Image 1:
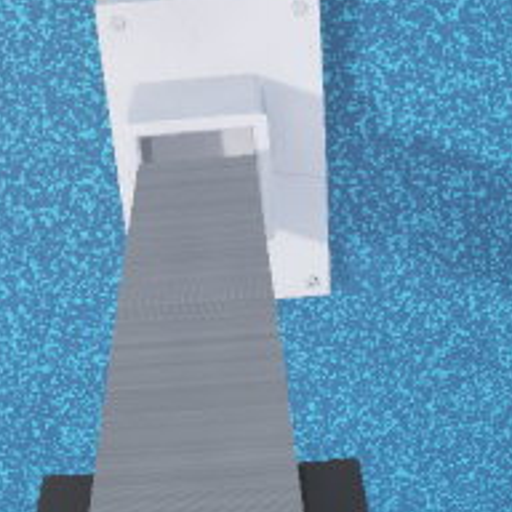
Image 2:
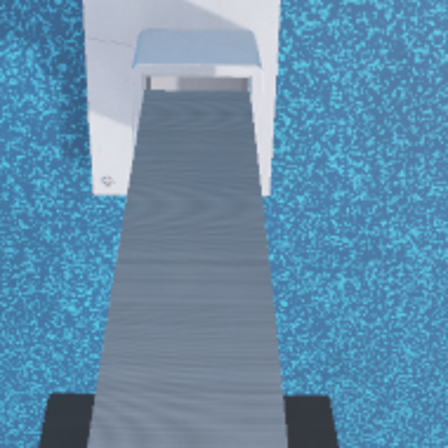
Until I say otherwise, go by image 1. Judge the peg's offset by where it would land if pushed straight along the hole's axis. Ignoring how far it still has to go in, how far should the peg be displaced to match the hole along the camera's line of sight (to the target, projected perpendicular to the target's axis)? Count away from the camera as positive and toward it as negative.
-1.5 mm
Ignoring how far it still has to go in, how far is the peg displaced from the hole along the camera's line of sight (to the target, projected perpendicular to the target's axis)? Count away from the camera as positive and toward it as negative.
+1.5 mm
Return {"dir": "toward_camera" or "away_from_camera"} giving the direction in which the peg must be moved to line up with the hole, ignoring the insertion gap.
{"dir": "toward_camera"}
